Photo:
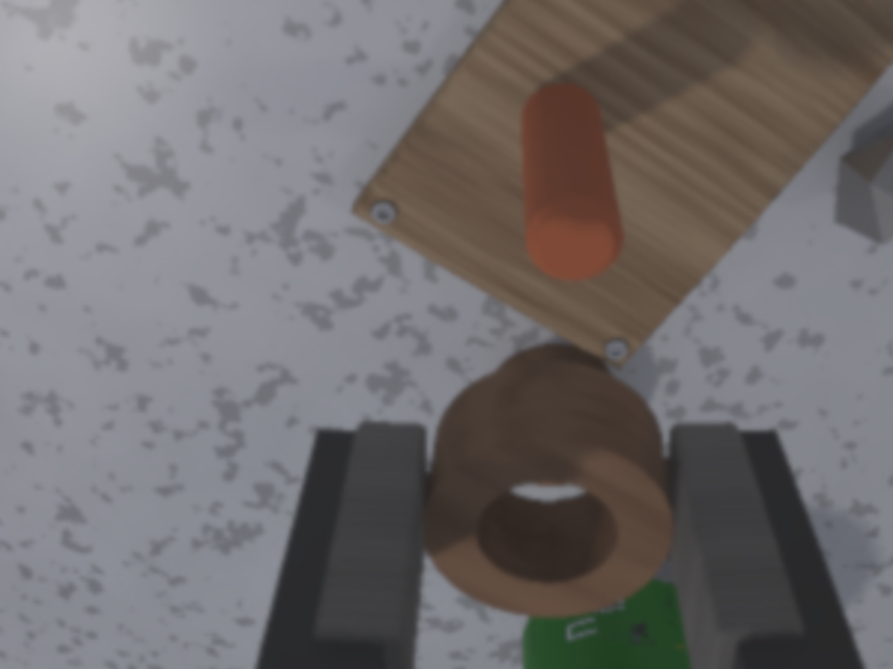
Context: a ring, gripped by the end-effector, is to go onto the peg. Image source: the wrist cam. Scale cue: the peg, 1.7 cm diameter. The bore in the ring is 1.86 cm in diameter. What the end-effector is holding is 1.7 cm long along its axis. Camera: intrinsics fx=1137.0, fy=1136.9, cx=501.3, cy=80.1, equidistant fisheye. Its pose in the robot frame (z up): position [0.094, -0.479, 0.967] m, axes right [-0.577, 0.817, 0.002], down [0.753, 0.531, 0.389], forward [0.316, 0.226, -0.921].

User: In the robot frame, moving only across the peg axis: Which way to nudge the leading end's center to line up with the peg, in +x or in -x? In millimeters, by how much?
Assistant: -x, 10.2 mm
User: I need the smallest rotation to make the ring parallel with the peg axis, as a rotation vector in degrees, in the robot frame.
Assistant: [-3, 0, 0]
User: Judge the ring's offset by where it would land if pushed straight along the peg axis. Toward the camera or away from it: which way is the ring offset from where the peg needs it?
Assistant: Away
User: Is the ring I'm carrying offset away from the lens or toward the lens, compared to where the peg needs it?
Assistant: It's offset away from the lens.
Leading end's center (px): x=548, y=452
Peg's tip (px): x=575, y=245
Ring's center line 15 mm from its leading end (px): x=547, y=523
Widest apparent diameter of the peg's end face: 76 px
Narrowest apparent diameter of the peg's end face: 64 px
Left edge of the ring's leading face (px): x=434, y=456
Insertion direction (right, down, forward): [0.00, -0.39, 0.92]
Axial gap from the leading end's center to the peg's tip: 43.7 mm
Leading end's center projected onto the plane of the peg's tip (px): x=539, y=286
